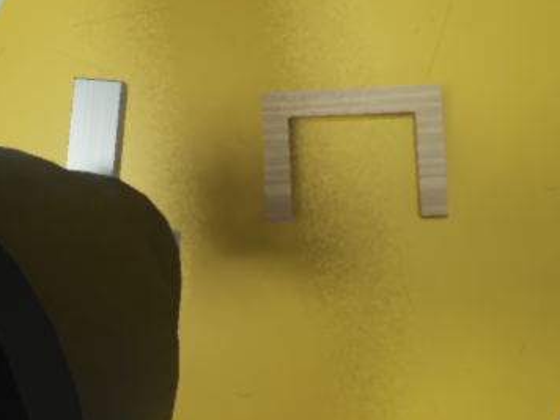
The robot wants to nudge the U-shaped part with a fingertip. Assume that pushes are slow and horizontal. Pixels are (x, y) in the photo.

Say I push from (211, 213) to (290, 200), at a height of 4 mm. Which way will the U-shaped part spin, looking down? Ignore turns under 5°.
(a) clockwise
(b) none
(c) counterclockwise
c
